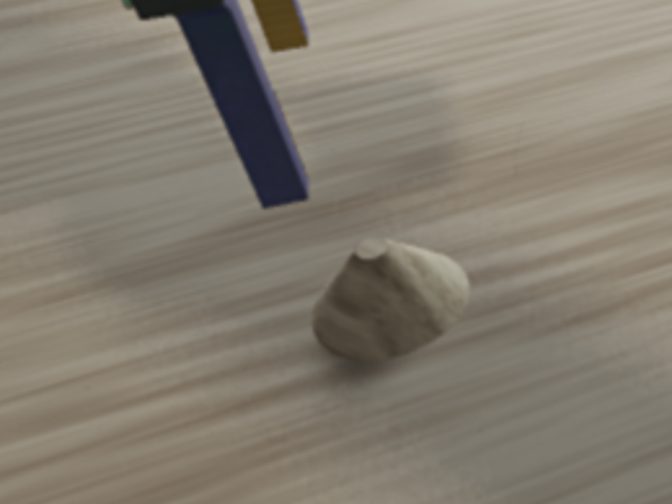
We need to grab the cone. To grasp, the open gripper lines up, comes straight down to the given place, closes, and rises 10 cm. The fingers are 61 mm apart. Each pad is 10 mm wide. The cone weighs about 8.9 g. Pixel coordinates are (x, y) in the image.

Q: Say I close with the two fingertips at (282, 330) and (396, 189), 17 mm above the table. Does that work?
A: No
